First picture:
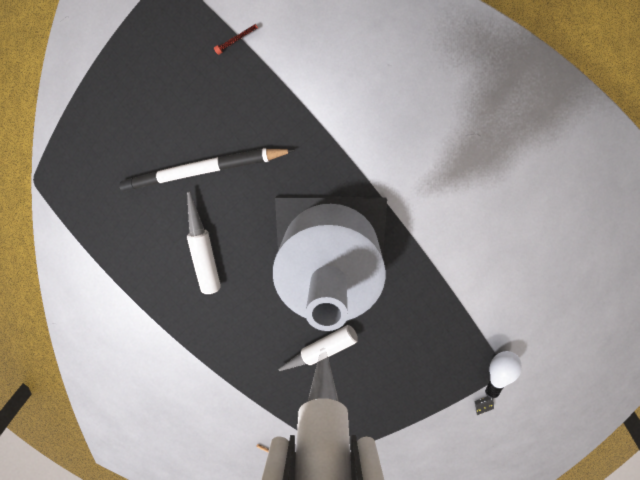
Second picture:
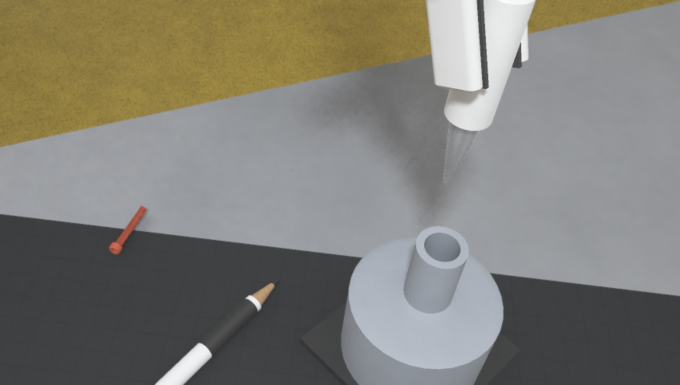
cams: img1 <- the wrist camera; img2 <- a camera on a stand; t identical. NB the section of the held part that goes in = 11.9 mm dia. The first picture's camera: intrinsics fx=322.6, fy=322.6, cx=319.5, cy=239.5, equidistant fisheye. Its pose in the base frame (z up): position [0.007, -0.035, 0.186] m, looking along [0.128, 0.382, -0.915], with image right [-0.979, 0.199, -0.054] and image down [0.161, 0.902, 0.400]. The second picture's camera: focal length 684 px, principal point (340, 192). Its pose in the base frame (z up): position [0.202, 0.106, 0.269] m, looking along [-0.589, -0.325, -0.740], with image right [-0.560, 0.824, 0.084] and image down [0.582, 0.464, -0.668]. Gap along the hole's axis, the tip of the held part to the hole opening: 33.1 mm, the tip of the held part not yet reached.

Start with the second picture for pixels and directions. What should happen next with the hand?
Tilt the held part's rear end 2° toward the viewer, pivoting on its tip. Move the held part 5.8 mm to the right and 2.8 mm toward the viewer. Then guide it straight in.
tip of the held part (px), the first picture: (323, 349)
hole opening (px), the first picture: (326, 314)
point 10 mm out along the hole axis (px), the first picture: (325, 327)
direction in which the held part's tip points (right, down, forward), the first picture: [0.01, -0.40, 0.92]
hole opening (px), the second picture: (442, 247)
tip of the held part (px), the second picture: (446, 182)
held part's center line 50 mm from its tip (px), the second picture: (481, 72)
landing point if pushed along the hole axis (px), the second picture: (430, 237)
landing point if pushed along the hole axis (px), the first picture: (326, 304)

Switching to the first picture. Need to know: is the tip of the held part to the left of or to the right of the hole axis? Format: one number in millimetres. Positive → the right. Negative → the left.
-0.4
